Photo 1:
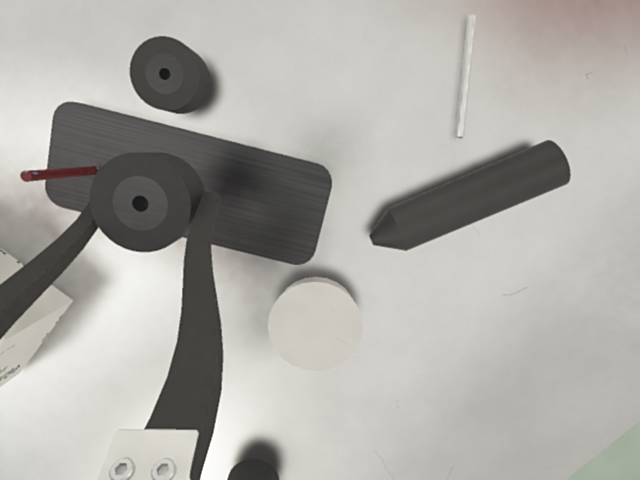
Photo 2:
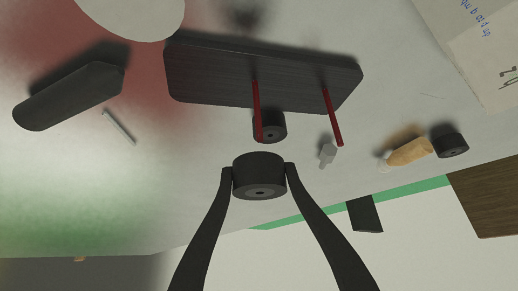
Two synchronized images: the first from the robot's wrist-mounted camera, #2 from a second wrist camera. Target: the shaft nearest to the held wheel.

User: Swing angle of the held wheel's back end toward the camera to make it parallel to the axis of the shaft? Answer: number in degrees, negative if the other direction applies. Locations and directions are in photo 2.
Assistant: 0
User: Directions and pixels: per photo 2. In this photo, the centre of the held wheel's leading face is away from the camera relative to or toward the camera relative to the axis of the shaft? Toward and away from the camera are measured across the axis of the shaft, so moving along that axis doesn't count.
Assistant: away
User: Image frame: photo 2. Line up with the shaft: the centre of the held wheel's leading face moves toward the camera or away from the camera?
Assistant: toward
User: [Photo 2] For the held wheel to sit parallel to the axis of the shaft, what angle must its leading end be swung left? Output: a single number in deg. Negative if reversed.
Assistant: 1
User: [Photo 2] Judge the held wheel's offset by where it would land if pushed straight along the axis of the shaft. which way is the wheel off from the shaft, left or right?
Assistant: left
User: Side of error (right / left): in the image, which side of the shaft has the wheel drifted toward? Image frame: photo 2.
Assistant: Left
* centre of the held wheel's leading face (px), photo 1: (162, 197)
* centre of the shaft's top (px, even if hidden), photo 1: (169, 211)
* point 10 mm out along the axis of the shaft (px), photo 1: (159, 215)
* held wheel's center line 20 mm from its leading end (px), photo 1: (141, 203)
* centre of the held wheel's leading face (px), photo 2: (258, 162)
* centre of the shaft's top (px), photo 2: (260, 141)
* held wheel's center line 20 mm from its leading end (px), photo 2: (259, 192)
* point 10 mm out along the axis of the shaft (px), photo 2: (261, 154)
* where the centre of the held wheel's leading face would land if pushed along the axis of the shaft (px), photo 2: (256, 146)
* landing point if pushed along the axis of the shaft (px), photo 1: (173, 194)
